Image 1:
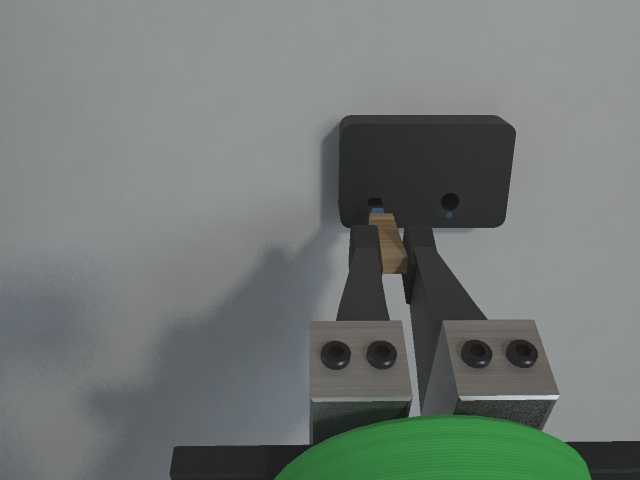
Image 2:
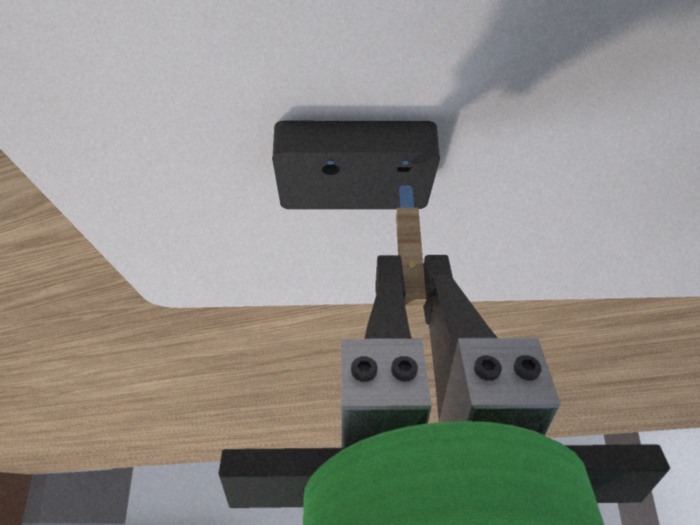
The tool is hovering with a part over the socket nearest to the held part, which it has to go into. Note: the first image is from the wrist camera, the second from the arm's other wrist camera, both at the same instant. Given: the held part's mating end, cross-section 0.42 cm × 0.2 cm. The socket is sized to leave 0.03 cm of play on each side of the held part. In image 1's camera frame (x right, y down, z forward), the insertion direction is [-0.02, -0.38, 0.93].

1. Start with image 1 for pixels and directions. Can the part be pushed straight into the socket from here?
Yes. It's lined up and straight, so slide it straight in.
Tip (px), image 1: (377, 210)
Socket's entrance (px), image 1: (374, 202)
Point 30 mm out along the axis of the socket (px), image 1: (386, 239)
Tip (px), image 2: (405, 186)
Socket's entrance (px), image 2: (404, 169)
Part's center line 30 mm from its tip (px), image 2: (411, 273)
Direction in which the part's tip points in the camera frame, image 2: [-0.02, -0.90, 0.43]
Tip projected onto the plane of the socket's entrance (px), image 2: (404, 169)
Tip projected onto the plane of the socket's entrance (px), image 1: (374, 202)
